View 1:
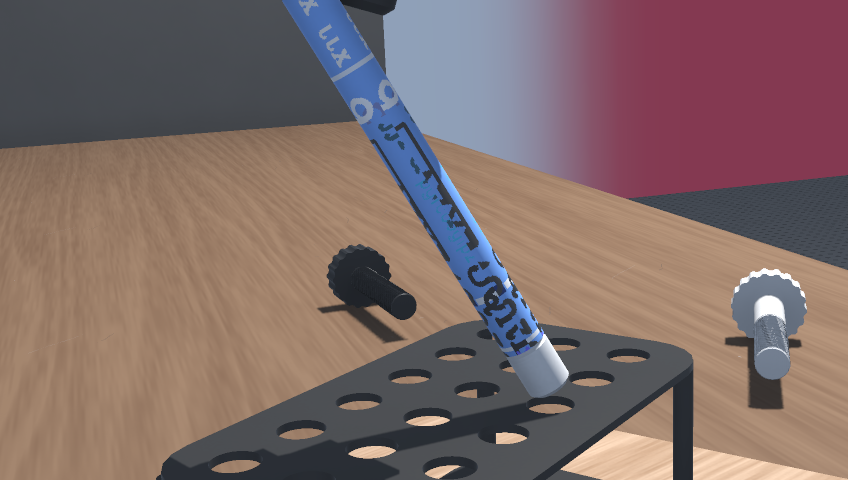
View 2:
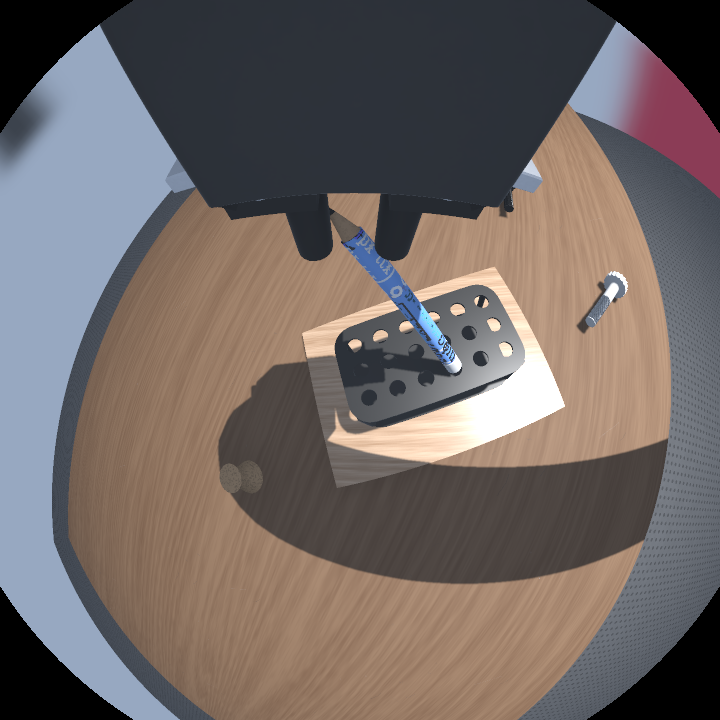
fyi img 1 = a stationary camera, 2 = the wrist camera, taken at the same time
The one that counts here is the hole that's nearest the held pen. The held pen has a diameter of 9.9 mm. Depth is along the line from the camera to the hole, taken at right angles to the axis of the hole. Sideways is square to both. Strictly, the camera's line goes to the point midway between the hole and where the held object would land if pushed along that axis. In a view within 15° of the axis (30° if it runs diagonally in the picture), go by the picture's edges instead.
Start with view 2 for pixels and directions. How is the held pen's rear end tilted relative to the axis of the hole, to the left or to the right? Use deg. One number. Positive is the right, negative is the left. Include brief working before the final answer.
Lower end at (454, 367)
50 mm back along its center line: (419, 318)
If it were straight, that would be at (464, 334)
The difference has a component of 49.8 px to the left
At about 2.09 px/mm, that's 49.8 / 2.09 = 23.8 mm
Its rear end leans asin(23.8 / 50) = 28° that way, so its lower end points to the right
So: -28
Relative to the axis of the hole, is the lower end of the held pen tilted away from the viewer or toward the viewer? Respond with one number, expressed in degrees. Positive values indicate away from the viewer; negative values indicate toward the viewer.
-5
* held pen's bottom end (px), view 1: (551, 386)
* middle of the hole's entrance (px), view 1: (550, 404)
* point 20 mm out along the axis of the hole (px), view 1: (548, 317)
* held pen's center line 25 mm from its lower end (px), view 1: (493, 294)
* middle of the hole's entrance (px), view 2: (454, 368)
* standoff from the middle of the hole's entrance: 4.2 mm
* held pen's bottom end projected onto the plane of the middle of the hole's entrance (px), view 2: (454, 368)
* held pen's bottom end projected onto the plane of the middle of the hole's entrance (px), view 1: (551, 404)
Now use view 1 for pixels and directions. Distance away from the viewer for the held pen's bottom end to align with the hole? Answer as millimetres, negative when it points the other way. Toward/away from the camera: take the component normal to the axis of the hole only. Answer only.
0.3
